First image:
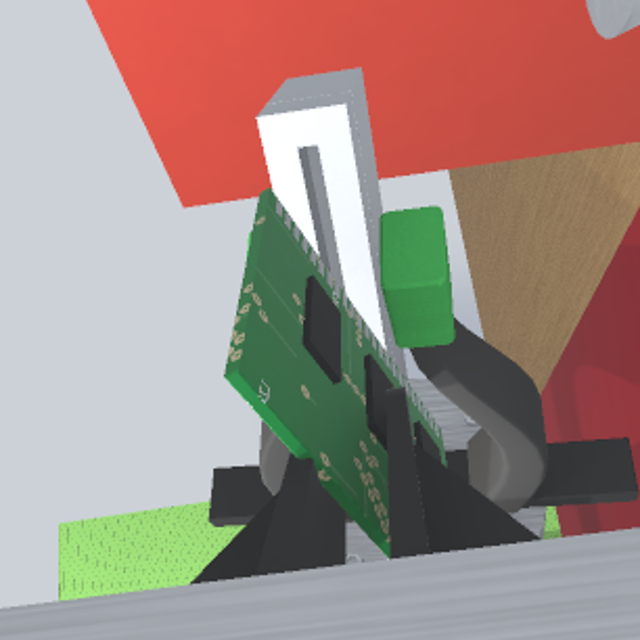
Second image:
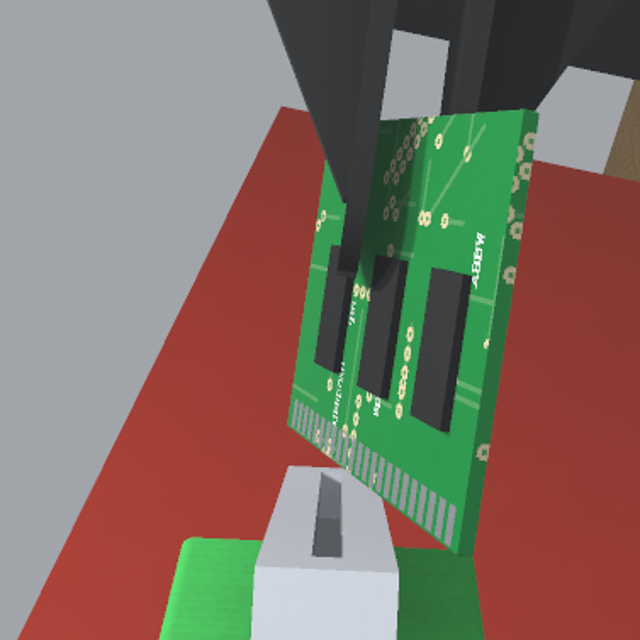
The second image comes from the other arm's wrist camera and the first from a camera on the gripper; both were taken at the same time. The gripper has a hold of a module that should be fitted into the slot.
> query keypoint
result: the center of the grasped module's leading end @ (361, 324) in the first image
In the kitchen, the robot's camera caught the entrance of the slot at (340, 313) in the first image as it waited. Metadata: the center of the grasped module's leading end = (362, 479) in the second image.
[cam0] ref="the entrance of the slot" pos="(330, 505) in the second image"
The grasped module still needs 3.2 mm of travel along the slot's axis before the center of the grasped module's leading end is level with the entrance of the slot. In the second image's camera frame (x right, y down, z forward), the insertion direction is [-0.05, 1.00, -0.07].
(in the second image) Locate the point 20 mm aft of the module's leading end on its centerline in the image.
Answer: (388, 298)

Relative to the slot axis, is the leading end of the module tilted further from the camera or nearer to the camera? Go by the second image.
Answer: Further

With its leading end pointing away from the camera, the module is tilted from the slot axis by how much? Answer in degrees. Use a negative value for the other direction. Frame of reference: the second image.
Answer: 5

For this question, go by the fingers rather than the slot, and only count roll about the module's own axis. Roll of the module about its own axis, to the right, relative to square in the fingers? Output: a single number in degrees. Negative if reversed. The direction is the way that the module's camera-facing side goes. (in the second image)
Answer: 21

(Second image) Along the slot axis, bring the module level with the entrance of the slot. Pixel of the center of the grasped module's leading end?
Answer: (360, 508)

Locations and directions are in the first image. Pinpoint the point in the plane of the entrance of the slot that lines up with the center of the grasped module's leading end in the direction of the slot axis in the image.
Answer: (363, 314)

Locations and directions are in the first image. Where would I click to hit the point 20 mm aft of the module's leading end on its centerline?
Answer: (365, 411)

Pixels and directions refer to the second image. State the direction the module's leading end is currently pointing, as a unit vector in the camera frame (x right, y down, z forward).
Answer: [-0.14, 0.99, 0.03]

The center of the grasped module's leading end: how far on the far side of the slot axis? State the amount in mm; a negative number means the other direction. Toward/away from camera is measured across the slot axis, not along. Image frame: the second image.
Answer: -1

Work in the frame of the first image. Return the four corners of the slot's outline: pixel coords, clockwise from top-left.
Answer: (297, 147), (317, 144), (374, 443), (357, 444)

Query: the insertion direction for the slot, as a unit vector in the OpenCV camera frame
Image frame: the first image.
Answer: [0.08, -0.57, 0.82]

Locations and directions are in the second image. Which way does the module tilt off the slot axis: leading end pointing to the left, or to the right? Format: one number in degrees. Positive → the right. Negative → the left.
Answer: -6

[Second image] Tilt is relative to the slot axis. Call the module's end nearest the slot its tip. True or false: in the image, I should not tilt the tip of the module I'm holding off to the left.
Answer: True

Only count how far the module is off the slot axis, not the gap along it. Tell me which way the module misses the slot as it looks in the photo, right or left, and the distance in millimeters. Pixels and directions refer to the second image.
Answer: Right, 3 millimeters

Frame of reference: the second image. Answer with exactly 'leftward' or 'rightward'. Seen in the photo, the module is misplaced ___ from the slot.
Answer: rightward

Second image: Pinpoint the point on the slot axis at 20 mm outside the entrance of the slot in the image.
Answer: (339, 323)

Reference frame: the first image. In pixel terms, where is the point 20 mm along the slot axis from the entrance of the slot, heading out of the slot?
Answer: (323, 385)

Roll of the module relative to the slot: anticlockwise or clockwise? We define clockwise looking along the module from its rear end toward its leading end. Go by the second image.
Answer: Anticlockwise

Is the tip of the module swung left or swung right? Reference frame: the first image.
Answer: It's swung left.

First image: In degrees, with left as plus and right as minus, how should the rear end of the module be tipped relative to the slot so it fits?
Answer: +7°
